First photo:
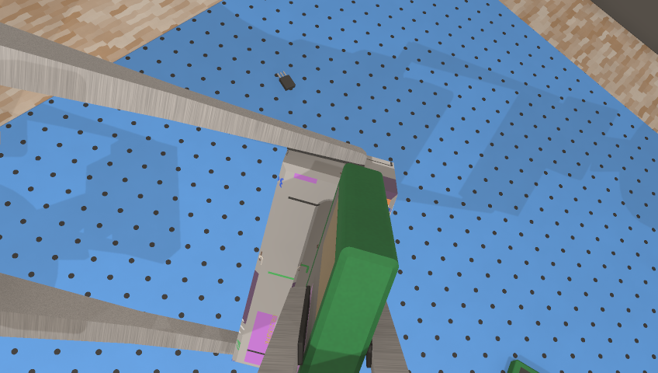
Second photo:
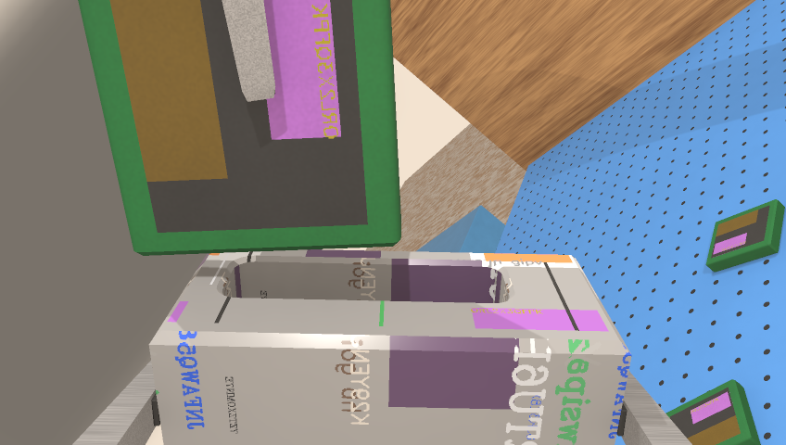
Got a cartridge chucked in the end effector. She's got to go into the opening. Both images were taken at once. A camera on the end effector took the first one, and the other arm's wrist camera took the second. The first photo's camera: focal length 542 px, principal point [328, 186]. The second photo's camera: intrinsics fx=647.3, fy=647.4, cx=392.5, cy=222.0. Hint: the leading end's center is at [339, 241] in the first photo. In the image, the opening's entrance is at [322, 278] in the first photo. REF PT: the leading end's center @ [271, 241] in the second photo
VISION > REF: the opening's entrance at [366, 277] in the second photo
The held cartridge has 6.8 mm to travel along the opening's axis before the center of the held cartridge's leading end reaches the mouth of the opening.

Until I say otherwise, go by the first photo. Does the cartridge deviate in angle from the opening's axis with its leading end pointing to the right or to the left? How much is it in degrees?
1° left
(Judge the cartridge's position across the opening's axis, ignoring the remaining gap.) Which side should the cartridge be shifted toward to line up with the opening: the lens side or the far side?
the far side
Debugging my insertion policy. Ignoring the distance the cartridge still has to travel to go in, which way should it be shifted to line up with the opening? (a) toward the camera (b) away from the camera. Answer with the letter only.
b
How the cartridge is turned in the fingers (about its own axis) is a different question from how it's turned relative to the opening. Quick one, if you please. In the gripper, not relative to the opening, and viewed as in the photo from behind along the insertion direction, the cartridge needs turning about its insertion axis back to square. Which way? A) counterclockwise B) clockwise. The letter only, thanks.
A
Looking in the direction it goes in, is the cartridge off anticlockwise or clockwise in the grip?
clockwise
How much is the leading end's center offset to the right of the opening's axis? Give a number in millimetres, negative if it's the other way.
3.9
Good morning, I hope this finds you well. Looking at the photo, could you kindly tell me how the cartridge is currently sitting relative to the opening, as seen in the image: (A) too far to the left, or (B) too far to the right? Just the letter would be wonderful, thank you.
B
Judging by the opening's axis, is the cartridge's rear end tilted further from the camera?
no
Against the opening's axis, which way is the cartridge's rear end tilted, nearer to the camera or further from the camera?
nearer
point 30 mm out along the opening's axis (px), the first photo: [314, 339]
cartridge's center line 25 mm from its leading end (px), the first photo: [337, 284]
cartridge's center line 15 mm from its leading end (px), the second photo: [261, 165]
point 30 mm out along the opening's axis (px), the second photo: [367, 123]
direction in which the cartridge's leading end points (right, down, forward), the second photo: [0.05, 0.92, 0.38]
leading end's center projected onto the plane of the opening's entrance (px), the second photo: [273, 273]
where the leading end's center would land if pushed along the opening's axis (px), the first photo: [340, 231]
